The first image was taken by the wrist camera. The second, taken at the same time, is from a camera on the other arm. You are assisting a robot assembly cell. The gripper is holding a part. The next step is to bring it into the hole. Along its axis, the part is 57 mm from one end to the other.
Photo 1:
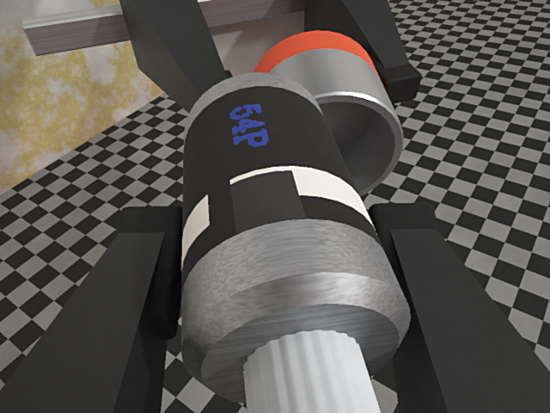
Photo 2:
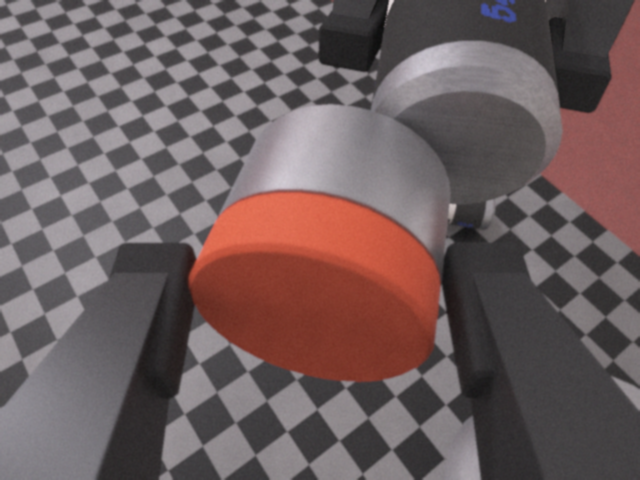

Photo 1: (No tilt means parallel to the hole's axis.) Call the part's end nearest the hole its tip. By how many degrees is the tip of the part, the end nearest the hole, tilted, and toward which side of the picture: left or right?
4° to the left
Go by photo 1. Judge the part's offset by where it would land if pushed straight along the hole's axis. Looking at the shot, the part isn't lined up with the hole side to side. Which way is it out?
Left
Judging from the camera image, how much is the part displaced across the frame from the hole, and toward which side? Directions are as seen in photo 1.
13.2 mm toward the left
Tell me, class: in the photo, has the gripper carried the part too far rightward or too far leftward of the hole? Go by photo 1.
It has carried it too far leftward.
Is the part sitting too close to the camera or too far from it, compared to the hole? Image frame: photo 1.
Too close
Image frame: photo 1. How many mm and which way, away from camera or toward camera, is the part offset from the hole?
10.8 mm toward the camera.
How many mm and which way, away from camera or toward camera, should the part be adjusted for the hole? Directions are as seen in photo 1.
10.8 mm away from the camera.
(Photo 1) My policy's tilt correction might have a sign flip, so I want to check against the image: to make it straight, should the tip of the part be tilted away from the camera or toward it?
The tip should be tilted toward the camera.
